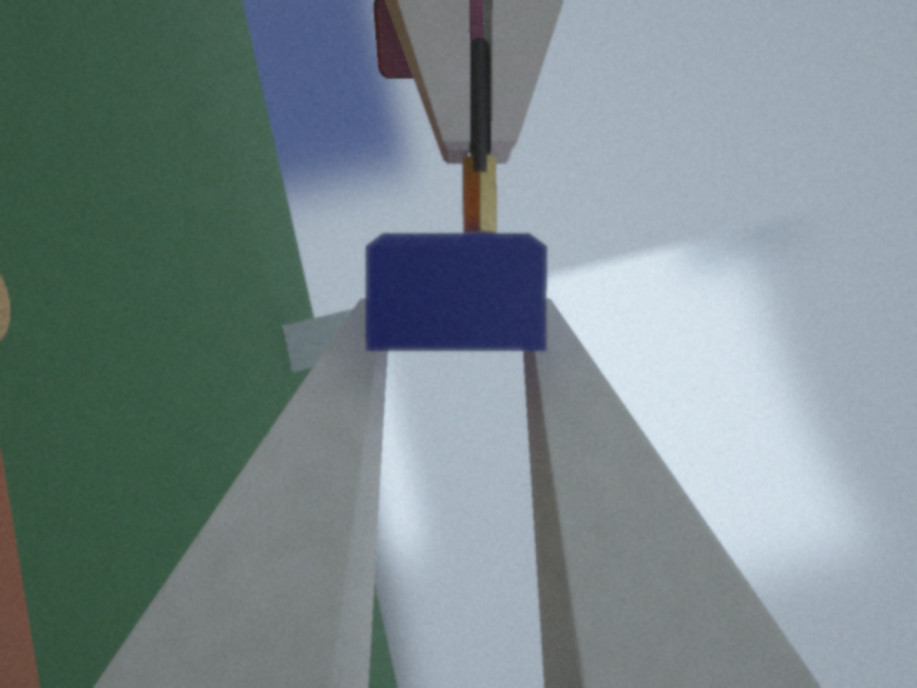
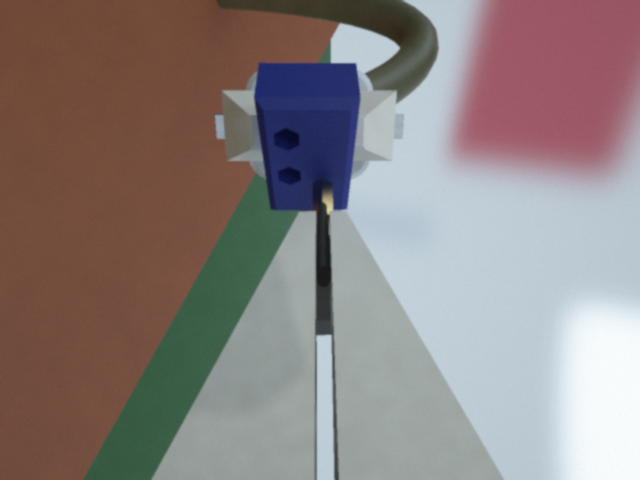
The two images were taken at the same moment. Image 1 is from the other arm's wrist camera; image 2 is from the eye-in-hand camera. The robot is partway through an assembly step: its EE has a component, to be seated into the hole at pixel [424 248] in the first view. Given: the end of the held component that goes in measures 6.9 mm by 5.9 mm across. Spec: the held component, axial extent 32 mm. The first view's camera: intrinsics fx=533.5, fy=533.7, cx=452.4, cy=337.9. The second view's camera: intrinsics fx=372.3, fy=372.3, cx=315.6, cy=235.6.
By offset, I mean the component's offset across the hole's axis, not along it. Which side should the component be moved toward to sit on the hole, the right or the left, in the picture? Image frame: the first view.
left
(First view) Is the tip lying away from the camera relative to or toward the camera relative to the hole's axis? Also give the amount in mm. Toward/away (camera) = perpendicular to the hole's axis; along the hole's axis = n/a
Toward, 2.2 mm
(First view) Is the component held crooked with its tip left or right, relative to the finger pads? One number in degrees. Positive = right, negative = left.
0
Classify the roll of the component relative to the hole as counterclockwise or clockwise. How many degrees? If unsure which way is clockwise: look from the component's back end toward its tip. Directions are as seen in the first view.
Counterclockwise, 1°
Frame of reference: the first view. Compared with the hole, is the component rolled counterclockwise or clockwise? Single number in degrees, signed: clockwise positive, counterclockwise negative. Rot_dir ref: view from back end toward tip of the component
-1
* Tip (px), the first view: [479, 234]
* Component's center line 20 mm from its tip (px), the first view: [478, 121]
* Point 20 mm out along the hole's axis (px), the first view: [423, 137]
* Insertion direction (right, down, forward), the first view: [0.00, 1.00, 0.03]
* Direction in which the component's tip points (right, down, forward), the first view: [0.01, 1.00, 0.02]
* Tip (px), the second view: [322, 186]
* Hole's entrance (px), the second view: [289, 176]
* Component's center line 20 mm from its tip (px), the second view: [323, 239]
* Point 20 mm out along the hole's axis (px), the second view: [287, 229]
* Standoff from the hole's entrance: 2.2 mm
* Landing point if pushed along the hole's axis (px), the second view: [322, 180]
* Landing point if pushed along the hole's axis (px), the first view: [479, 246]
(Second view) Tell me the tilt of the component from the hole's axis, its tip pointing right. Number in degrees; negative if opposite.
+1
